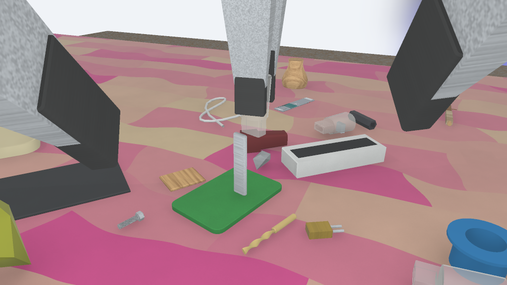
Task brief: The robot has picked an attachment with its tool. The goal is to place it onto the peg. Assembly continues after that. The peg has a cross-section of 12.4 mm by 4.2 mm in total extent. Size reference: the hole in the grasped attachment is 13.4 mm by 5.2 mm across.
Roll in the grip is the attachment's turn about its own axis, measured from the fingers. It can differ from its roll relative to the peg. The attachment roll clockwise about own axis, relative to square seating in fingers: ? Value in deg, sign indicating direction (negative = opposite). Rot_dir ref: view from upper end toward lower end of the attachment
27
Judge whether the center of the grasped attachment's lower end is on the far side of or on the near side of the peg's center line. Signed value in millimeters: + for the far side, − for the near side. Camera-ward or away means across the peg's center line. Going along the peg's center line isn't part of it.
-1.2
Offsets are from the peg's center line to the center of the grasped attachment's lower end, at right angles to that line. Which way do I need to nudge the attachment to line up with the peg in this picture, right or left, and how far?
Left, 10.1 mm
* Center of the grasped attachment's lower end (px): (253,133)
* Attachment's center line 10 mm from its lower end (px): (253,120)
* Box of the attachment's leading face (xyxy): [241, 128, 266, 138]
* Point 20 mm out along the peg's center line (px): (240,108)
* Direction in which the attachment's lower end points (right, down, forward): [-0.01, 0.91, 0.42]
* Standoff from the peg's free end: 1.3 mm
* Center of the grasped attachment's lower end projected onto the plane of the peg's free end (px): (253,134)
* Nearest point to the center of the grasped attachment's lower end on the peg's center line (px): (240,132)
